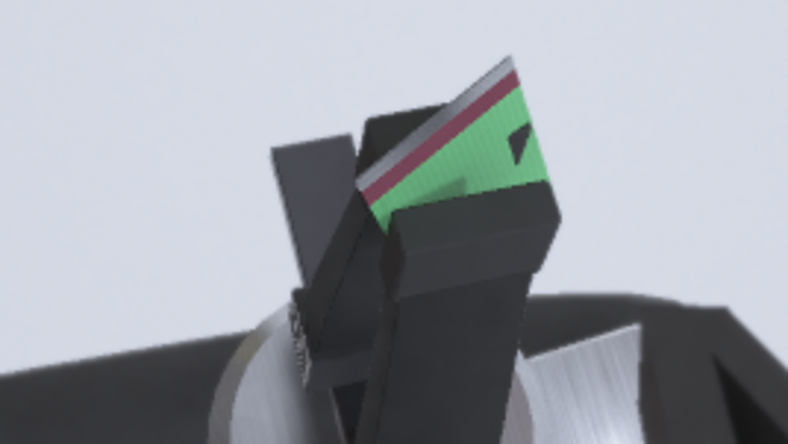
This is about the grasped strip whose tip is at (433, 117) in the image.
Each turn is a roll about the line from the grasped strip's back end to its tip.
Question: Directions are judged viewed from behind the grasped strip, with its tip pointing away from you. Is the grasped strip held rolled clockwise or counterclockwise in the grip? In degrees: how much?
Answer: 23° clockwise

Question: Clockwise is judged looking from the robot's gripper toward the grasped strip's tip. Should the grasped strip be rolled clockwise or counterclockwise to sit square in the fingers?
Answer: Counterclockwise

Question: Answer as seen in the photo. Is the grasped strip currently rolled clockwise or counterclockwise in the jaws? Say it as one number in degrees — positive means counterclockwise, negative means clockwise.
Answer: 23

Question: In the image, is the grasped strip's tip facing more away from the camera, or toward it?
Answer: Toward
